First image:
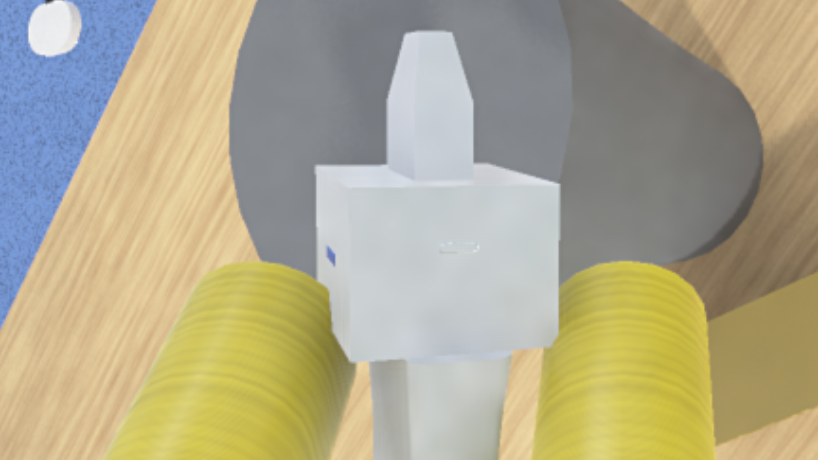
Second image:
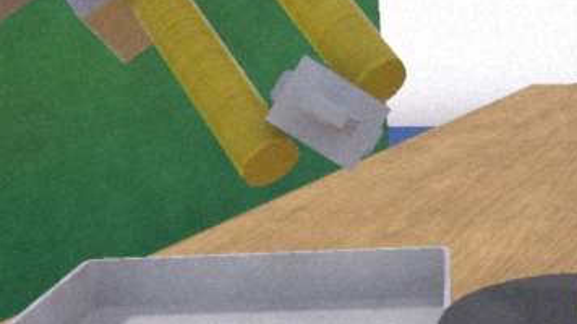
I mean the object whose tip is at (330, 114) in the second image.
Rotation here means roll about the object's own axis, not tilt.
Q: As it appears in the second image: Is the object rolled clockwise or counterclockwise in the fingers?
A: counterclockwise
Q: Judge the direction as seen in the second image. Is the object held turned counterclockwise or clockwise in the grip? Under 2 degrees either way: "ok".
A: counterclockwise
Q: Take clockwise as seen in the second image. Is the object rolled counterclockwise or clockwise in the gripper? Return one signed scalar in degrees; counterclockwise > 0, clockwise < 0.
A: 22.9
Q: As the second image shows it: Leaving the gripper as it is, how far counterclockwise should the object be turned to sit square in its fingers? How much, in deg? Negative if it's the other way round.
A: -22.9
